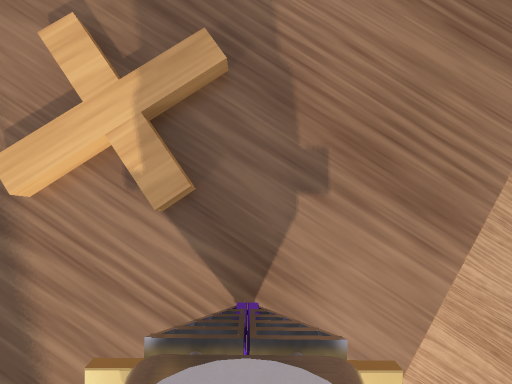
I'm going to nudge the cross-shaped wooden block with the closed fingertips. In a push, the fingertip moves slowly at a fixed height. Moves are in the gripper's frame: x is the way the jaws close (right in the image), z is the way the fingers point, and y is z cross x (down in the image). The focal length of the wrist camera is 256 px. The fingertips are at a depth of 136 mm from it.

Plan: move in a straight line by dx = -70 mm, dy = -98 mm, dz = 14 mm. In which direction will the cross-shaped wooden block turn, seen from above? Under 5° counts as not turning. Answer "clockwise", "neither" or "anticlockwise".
neither
